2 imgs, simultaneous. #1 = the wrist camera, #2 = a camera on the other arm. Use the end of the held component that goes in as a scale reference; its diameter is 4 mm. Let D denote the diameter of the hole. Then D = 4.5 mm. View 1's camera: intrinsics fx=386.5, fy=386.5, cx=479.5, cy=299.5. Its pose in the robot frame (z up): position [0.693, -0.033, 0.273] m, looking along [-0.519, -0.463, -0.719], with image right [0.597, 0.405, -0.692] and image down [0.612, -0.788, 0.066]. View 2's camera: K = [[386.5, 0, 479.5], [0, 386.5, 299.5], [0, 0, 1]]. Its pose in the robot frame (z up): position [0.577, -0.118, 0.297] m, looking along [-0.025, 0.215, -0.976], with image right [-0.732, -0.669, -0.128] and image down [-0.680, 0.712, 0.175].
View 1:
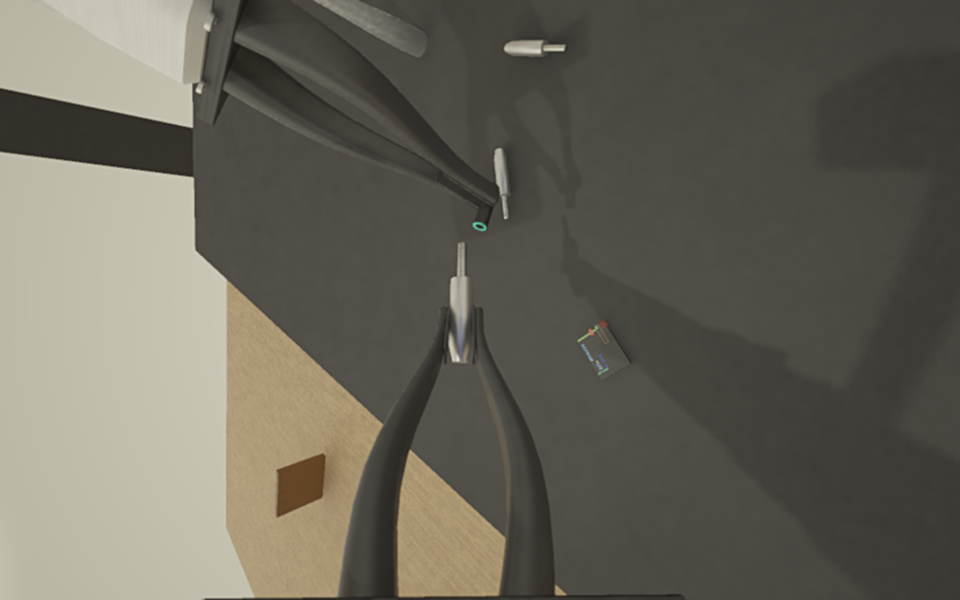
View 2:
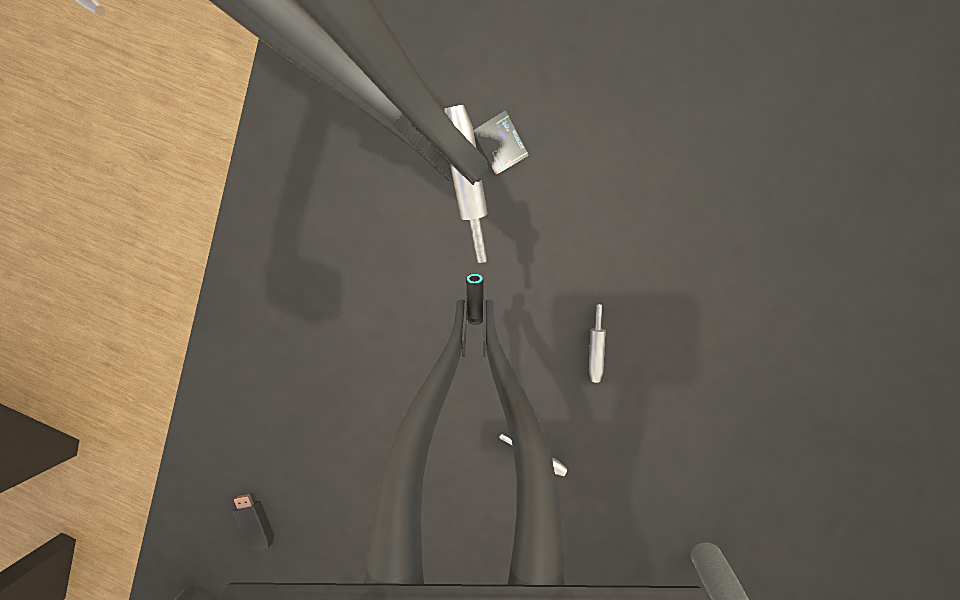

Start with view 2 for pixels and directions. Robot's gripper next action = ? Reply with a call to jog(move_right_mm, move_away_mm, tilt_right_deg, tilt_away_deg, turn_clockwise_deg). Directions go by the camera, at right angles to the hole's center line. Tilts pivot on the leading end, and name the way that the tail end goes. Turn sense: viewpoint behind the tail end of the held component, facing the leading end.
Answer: jog(-3.3, 3.9, 9, -13, 0)
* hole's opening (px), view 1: [479, 226]
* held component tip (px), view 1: [462, 243]
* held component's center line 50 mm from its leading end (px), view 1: [460, 352]
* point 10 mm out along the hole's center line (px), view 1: [473, 245]
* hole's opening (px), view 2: [474, 278]
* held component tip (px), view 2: [482, 262]
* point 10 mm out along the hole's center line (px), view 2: [474, 257]
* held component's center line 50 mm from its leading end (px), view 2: [456, 119]
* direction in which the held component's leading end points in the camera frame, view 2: [0.17, 0.89, 0.43]
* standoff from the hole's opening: 10.5 mm
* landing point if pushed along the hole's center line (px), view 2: [482, 284]
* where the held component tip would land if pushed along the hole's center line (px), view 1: [469, 223]
